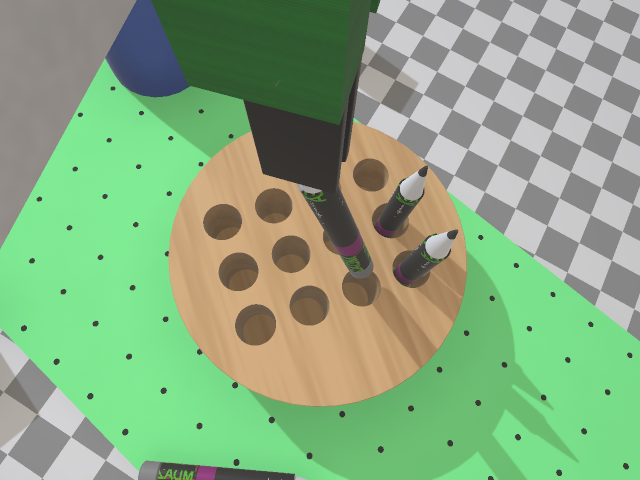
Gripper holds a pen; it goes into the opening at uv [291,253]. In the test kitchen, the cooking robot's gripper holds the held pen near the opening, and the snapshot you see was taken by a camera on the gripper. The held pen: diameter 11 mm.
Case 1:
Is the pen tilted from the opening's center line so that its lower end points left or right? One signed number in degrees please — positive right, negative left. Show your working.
Lower end at [361, 267]
50 mm back along its center line: [334, 216]
If it were straight, that would be at [385, 233]
The difference has a component of 48.5 px left
At about 2.97 px/mm, that's 48.5 / 2.97 = 16.3 mm
Its top leans asin(16.3 / 50) = 19° that way, so its lower end points right
So: 19

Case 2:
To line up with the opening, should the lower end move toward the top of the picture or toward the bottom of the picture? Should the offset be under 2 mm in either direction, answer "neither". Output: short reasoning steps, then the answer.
Lower end at [361, 267], opening at [291, 253]
Gap along the axis ≈ 13.9 mm
Pushed straight in, it lands at [357, 274]
Its miss has a component of 19.4 px toward the bottom of the picture
Scale that way ≈ 2.08 px/mm
Offset = 19.4 / 2.08 = 9.3 mm
So: Up

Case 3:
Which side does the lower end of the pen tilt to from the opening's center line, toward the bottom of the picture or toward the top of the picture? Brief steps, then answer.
Lower end at [361, 267]
50 mm back along its center line: [334, 216]
If it were straight, that would be at [385, 233]
The difference has a component of 19.1 px toward the top of the picture
At about 2.84 px/mm, that's 19.1 / 2.84 = 6.7 mm
Its top leans asin(6.7 / 50) = 8° that way, so its lower end points toward the bottom of the picture
So: Down
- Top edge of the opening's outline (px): [291, 235]
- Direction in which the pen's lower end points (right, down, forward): [0.27, 0.41, 0.87]
